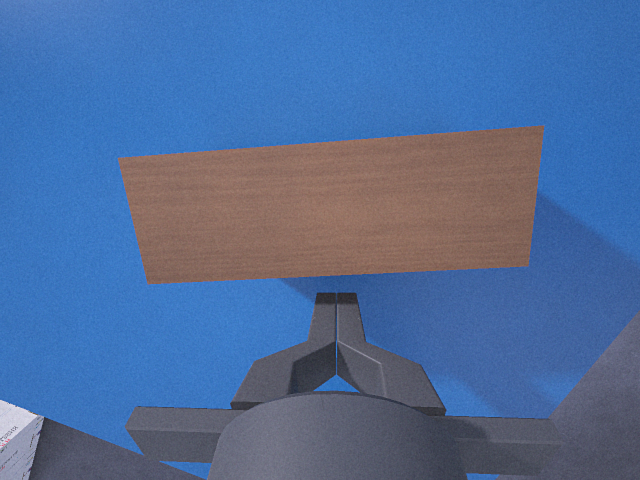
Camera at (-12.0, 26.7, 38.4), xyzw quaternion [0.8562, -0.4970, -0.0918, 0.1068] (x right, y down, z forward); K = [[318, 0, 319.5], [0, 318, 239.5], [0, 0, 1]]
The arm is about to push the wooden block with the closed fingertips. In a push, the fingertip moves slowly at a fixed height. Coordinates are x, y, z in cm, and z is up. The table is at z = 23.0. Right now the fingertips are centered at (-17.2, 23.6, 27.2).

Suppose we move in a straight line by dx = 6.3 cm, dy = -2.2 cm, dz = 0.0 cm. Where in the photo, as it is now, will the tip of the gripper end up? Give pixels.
(485, 197)

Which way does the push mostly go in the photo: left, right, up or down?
right

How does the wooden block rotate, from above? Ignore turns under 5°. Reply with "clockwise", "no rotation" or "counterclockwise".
counterclockwise

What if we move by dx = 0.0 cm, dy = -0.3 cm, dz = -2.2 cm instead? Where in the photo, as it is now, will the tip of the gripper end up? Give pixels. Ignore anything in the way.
(341, 289)
